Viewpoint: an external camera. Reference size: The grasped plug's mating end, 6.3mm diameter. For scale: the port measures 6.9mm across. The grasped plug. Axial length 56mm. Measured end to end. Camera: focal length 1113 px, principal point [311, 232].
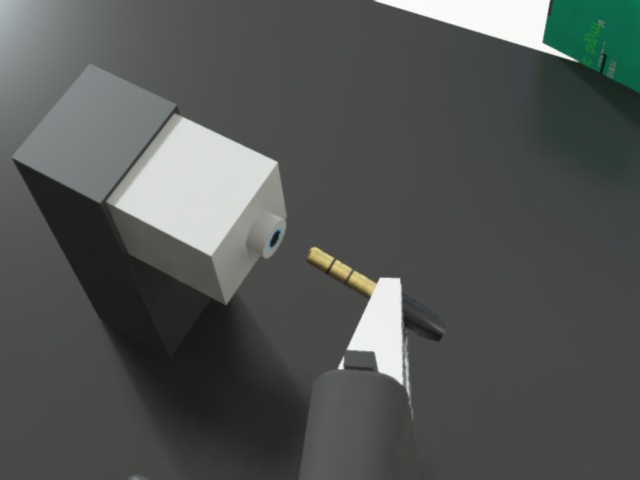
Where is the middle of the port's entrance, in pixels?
[274, 239]
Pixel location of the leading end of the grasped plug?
[308, 253]
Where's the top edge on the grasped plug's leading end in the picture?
[311, 247]
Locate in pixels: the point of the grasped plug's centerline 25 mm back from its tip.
[368, 288]
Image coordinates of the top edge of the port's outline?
[279, 230]
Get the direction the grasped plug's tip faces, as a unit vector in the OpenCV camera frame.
[-0.86, -0.51, 0.08]
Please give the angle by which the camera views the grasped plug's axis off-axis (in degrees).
86
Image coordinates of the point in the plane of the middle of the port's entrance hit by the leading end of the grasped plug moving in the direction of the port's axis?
[279, 238]
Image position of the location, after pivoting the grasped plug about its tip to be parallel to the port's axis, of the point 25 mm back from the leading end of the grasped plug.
[368, 283]
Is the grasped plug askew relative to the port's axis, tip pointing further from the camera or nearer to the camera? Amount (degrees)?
13 deg nearer
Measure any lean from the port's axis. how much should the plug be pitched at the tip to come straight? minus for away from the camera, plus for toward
-13°
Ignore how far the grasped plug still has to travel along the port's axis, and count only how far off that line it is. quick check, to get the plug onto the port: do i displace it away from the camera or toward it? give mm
toward the camera, 4.4 mm
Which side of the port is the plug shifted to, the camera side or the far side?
The far side, 4.4 mm.
